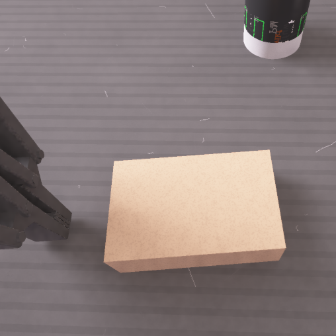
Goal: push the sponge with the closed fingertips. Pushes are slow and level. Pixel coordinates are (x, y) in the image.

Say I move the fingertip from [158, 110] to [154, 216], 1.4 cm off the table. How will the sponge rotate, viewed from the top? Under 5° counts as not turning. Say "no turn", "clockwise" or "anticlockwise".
anticlockwise
